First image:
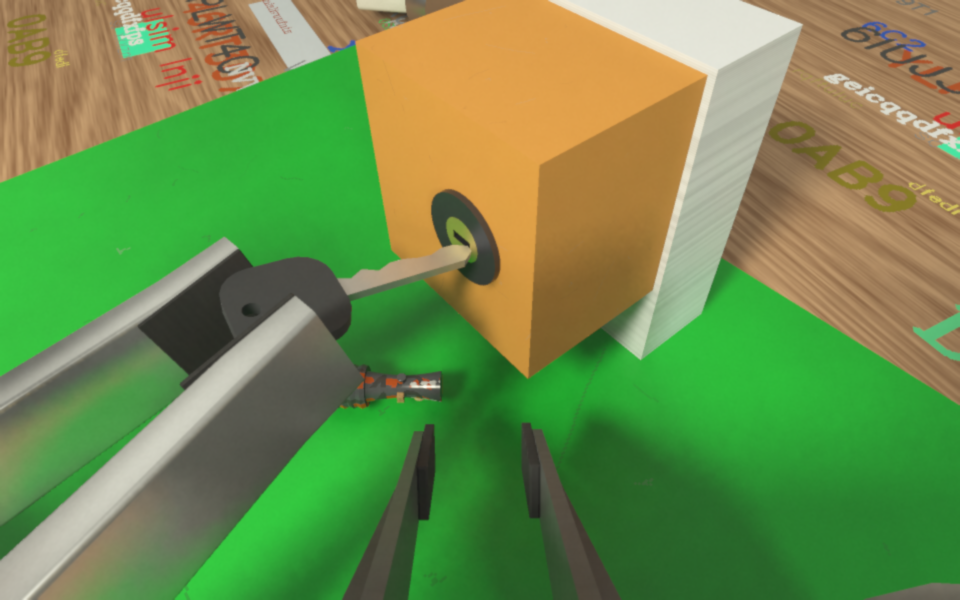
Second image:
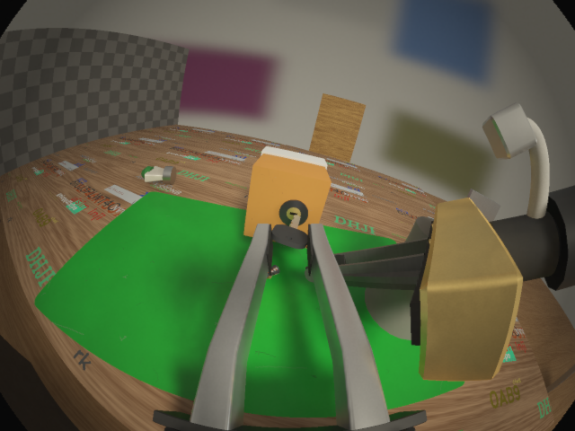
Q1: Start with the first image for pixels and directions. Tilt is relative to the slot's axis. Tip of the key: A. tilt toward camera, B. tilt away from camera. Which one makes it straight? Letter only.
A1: A

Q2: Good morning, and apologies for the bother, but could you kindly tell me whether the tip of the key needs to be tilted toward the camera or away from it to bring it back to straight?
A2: Toward

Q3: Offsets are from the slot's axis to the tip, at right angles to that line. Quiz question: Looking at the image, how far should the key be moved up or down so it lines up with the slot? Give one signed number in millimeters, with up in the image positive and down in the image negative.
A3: +3 mm

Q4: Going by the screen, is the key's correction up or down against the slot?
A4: The correction is up on the screen.

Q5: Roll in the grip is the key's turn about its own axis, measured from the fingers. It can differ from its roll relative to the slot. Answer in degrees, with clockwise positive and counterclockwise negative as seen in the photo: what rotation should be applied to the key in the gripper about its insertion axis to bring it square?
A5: -17.0°

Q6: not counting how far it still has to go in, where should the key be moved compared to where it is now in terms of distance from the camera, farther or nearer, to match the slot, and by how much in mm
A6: farther, 1 mm

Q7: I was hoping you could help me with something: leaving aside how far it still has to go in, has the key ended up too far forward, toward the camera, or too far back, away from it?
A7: forward

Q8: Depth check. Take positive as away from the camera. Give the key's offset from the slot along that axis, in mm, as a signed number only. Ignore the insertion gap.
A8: -1

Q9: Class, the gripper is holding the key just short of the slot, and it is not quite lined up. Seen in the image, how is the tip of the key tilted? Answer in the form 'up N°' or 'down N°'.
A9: down 12.0°

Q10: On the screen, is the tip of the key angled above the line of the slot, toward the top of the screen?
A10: No

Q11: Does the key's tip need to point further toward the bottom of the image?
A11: No
